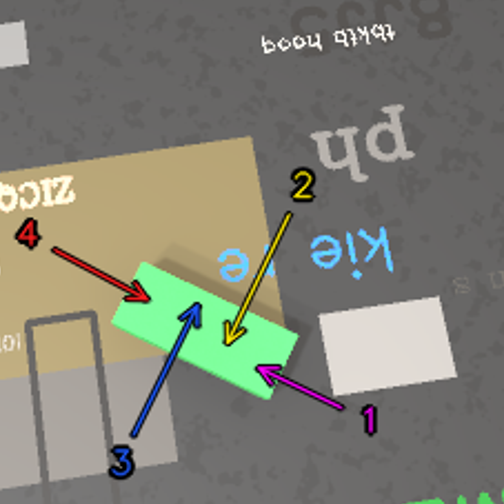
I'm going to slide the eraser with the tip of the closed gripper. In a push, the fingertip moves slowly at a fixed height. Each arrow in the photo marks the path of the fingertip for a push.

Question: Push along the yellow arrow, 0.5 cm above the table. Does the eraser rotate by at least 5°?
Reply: Yes.
